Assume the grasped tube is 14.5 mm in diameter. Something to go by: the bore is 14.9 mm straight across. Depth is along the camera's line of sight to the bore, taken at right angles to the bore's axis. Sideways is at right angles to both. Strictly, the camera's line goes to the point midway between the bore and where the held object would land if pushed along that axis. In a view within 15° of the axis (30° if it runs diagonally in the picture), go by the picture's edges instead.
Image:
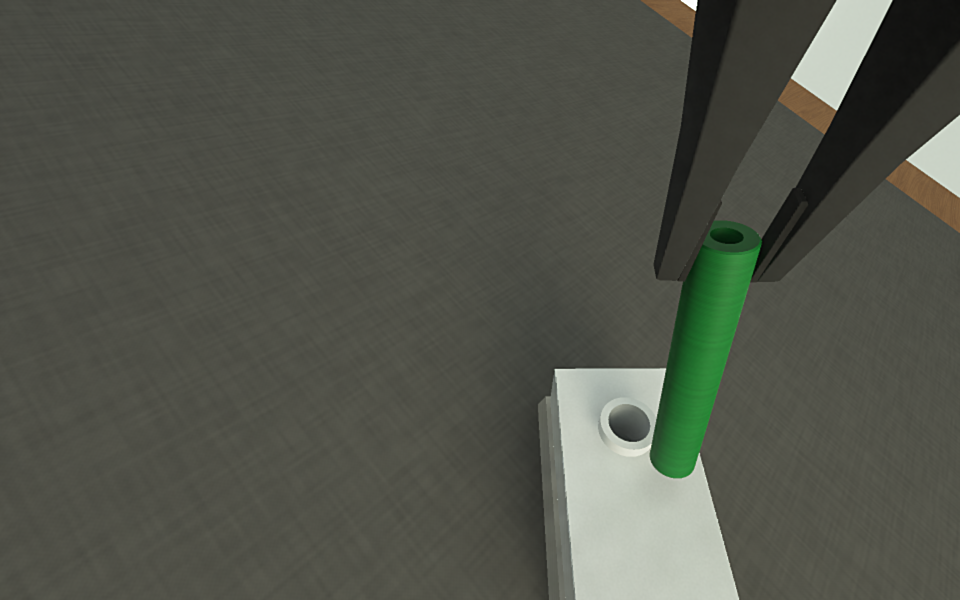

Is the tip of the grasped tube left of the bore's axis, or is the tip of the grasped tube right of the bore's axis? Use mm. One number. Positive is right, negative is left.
+17.5

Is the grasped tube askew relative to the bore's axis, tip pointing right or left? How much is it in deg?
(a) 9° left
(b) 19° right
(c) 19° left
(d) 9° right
d

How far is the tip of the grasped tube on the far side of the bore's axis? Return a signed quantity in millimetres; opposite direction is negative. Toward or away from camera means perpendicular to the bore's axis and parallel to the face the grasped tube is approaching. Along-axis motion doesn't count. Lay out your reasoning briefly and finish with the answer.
Tip at [672, 458], bore at [629, 422]
Gap along the axis ≈ 4.8 mm
Pushed straight in, it lands at [668, 464]
Its miss has a component of 16.9 px toward the camera
Scale that way ≈ 2.52 px/mm
Offset = 16.9 / 2.52 = 6.7 mm
Final answer: -6.7

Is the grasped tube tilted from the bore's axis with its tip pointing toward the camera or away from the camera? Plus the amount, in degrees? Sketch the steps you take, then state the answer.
If it were straight, the grasped tube would be seen about 28° from end-on
It's seen about 36° from end-on
Its tail end leans 36 - 28 = 8° away from the camera, so its tip points toward the camera
Final answer: toward, 8°
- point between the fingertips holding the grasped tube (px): [714, 275]
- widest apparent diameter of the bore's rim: 44 px
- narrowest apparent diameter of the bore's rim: 36 px
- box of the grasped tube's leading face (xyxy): [649, 440, 695, 478]
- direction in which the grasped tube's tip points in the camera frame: [0.09, 0.78, 0.62]
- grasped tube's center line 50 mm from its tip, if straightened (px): [721, 381]
